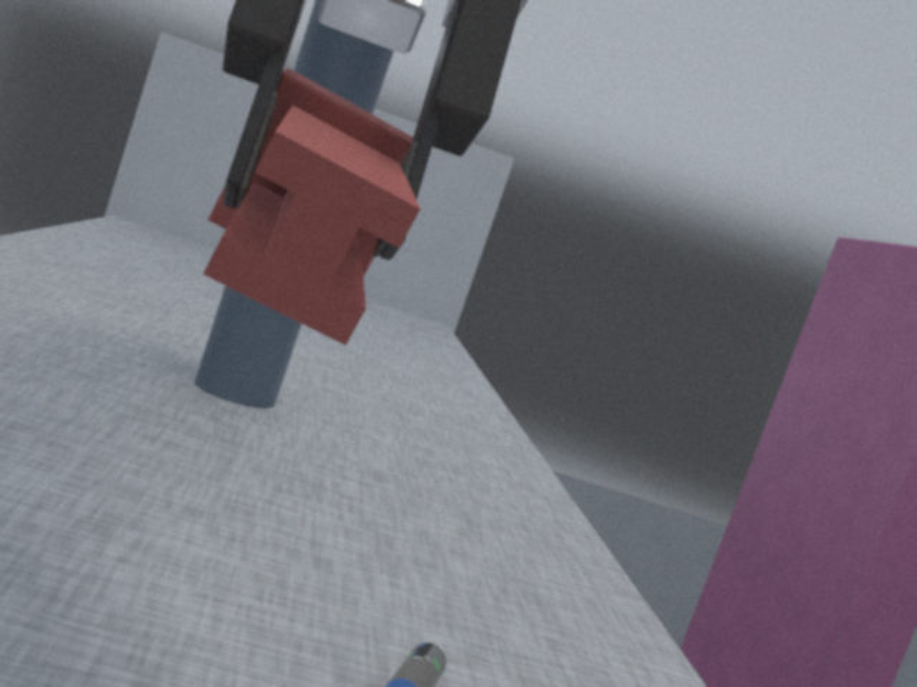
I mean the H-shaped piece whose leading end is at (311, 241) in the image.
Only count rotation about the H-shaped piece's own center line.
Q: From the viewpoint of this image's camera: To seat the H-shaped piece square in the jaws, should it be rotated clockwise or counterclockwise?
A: counterclockwise

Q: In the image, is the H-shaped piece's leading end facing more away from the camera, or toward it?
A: toward
